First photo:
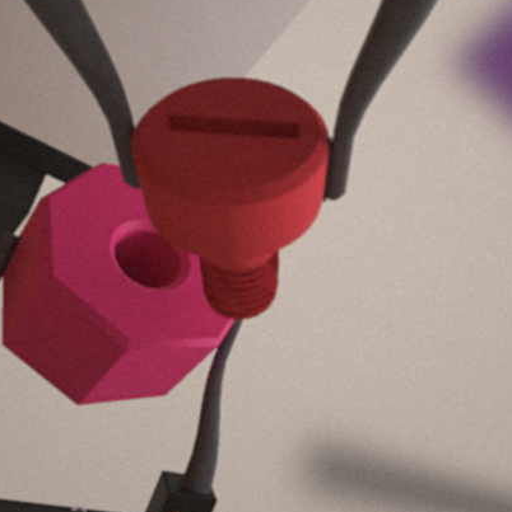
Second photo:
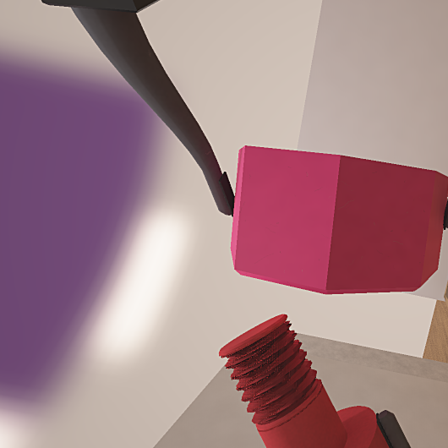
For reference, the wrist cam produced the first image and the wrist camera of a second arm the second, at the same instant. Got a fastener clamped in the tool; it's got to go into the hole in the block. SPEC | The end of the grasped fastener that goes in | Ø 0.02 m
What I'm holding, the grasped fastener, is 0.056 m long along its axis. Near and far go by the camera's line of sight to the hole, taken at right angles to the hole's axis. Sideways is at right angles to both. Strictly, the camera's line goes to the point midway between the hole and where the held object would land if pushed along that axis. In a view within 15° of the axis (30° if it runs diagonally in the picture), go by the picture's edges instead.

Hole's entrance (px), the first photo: (152,253)
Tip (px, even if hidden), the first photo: (241,288)
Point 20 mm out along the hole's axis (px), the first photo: (185,212)
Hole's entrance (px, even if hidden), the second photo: (339,267)
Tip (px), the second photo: (253,331)
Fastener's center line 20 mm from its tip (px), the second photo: (285,395)
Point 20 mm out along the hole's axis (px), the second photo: (333,326)
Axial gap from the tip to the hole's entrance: 16.9 mm
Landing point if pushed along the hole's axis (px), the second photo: (258,272)
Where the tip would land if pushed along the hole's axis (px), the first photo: (209,320)

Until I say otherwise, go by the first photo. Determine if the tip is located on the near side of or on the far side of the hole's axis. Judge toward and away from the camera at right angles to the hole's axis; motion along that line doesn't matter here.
Near side

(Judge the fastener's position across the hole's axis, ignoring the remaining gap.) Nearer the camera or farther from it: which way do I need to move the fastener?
Farther from it.

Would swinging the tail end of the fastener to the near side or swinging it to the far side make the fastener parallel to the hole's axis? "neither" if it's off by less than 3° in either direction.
Far side

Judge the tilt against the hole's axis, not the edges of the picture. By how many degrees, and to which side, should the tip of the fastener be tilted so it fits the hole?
27.2° to the left

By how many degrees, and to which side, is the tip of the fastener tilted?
27.2° to the right
